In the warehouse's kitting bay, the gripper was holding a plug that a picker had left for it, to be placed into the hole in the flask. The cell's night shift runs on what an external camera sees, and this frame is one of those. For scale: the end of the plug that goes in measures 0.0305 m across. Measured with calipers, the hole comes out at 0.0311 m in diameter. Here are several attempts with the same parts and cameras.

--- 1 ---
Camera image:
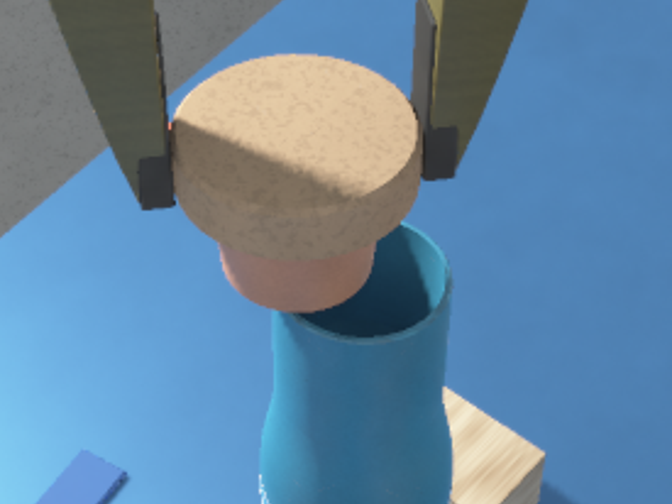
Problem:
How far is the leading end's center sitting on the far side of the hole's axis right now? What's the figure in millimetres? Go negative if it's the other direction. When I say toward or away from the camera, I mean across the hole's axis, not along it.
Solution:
-2.7
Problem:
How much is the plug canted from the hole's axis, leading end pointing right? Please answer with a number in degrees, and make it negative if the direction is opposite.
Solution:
0
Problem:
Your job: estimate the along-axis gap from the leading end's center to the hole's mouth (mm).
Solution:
6.9

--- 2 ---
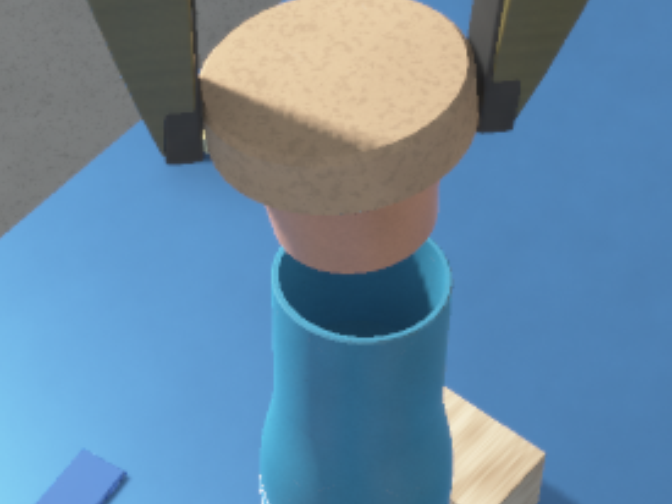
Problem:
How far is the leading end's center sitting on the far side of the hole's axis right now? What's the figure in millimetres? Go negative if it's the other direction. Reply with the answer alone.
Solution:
-13.1
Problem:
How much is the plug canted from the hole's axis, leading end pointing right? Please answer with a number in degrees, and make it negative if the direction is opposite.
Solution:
7
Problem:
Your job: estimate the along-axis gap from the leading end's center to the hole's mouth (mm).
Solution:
27.6

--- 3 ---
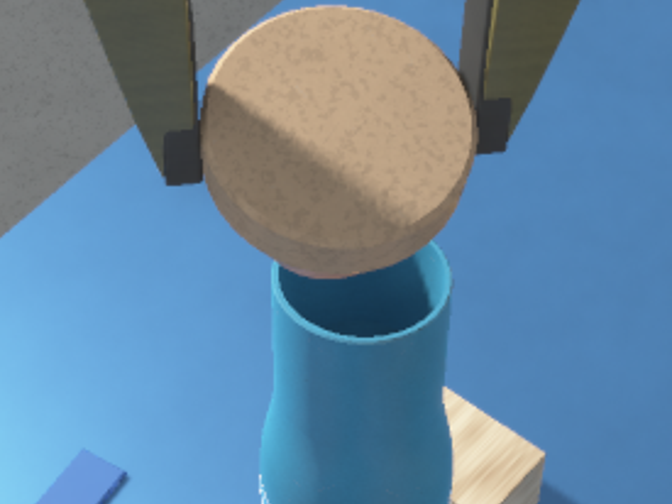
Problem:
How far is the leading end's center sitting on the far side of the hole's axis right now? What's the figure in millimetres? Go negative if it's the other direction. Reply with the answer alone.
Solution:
-6.3
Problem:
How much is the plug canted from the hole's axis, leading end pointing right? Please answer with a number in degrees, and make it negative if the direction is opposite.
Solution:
-4
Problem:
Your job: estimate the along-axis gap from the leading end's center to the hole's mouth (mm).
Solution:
23.0

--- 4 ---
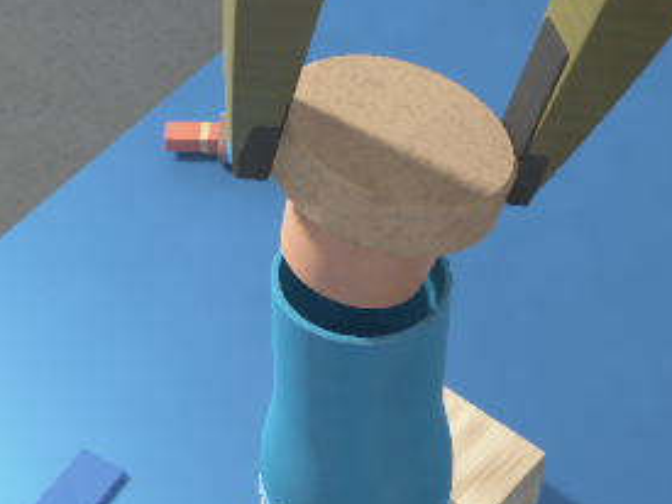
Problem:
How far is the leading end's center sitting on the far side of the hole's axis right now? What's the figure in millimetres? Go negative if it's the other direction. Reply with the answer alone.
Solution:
1.1
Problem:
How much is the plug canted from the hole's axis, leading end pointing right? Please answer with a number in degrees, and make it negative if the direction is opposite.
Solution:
-15
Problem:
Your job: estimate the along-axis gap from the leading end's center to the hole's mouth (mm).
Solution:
4.1

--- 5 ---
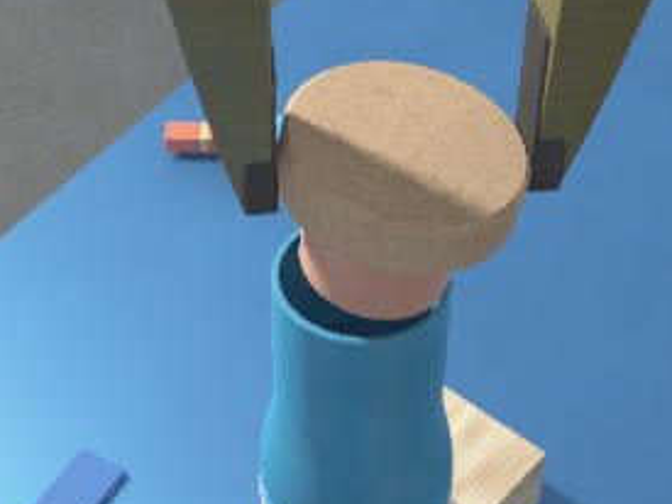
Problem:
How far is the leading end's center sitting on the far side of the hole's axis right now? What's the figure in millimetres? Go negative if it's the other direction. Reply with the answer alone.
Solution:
-1.2
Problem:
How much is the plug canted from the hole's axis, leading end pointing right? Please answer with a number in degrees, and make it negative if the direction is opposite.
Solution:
-9
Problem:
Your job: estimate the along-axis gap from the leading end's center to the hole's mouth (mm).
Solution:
4.7

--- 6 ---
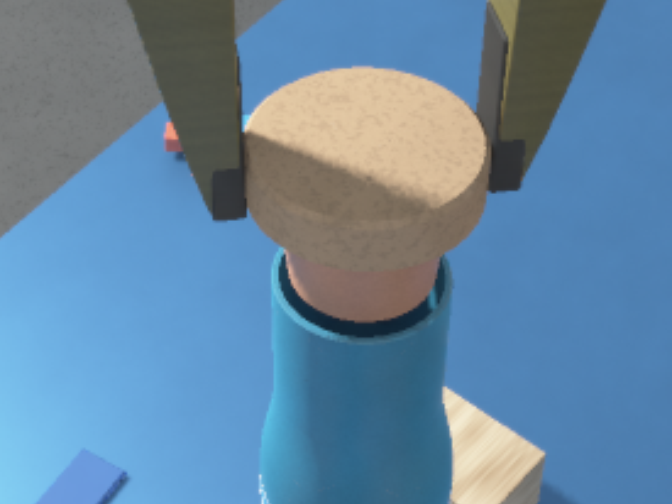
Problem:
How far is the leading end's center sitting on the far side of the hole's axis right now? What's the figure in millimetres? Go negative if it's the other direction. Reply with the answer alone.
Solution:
0.0
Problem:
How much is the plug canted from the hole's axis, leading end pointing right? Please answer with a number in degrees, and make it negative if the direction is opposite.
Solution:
0
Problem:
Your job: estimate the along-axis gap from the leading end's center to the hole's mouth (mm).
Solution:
2.0

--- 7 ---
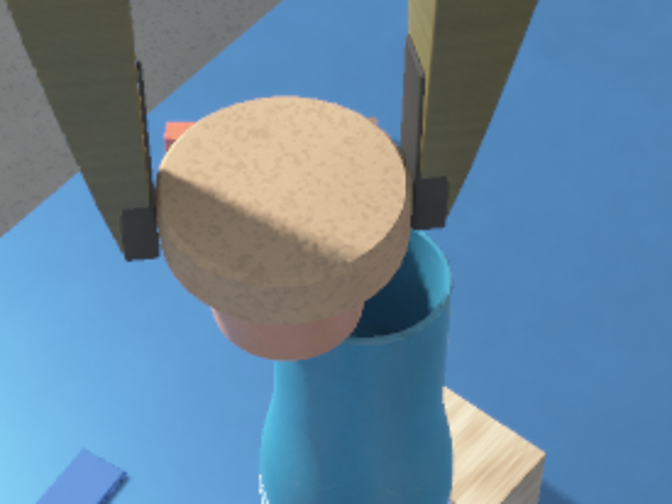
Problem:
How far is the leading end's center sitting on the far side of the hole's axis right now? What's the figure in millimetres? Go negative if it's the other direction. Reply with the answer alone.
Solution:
-9.0
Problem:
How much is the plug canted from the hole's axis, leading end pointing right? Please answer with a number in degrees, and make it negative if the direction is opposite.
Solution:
1
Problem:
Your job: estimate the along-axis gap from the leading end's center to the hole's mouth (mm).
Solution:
2.7

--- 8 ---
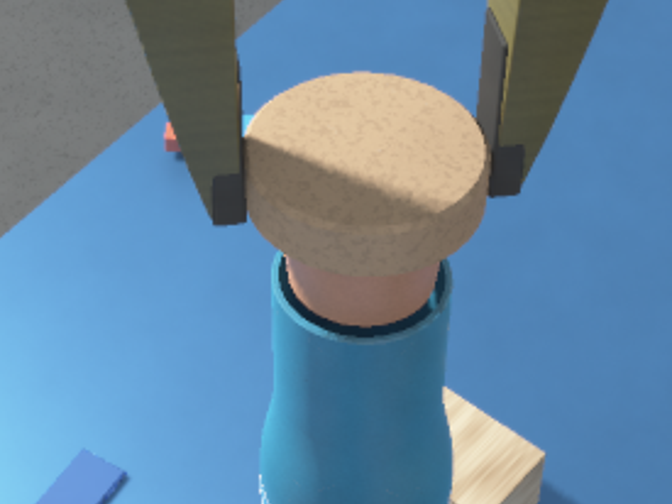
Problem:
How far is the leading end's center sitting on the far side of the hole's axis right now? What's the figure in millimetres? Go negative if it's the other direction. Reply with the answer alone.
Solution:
-0.1
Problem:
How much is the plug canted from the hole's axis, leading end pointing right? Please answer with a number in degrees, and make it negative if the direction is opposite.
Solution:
0
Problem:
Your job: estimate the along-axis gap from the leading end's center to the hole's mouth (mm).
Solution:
1.0
